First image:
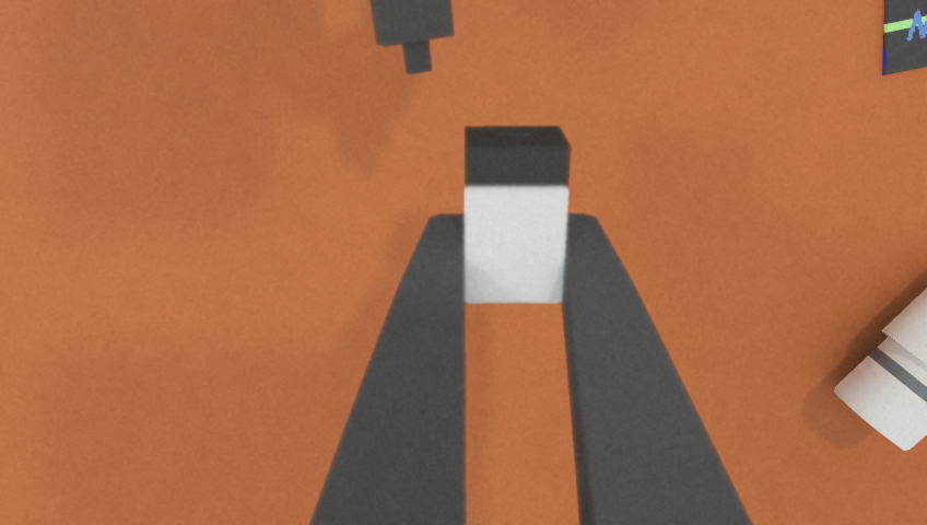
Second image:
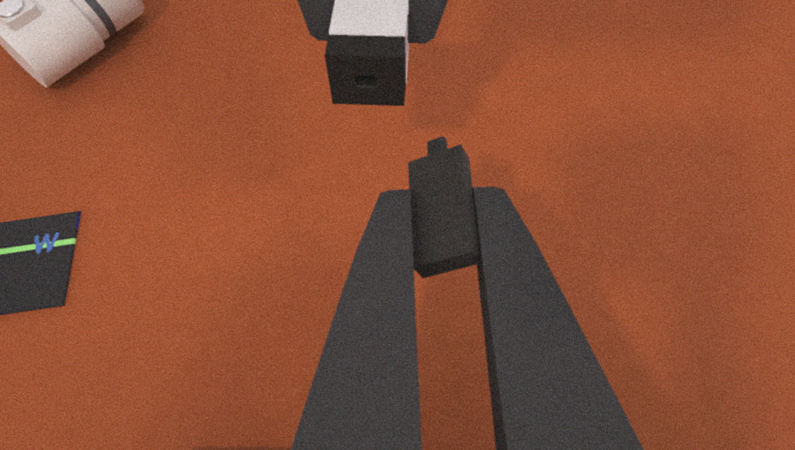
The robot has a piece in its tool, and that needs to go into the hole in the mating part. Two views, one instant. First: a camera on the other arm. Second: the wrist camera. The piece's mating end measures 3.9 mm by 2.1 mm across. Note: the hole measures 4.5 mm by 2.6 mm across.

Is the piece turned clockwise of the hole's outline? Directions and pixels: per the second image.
No.
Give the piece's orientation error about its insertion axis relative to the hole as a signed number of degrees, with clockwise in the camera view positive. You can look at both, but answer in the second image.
-25.0°
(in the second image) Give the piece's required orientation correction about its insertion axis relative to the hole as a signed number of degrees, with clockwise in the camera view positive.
25.0°
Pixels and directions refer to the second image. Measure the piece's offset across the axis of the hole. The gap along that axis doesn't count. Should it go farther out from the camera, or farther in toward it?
Farther in toward the camera, 6.4 mm.
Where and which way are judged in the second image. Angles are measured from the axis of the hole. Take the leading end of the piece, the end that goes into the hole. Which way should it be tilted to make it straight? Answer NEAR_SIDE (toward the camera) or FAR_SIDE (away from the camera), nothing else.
NEAR_SIDE
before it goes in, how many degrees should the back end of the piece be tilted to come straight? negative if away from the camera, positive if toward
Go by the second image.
-2.2°
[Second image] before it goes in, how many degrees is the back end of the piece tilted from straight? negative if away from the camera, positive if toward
+2.2°
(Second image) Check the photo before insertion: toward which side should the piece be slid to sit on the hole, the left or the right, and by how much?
The left, 14.4 mm
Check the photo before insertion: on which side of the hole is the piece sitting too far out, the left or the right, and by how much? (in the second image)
The right, 14.4 mm
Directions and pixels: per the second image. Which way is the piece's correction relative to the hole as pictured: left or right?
Left
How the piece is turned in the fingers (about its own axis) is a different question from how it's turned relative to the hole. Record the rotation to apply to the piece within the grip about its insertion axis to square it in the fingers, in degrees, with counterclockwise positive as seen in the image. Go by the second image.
-25.0°
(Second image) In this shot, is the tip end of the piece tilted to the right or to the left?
It's tilted to the left.
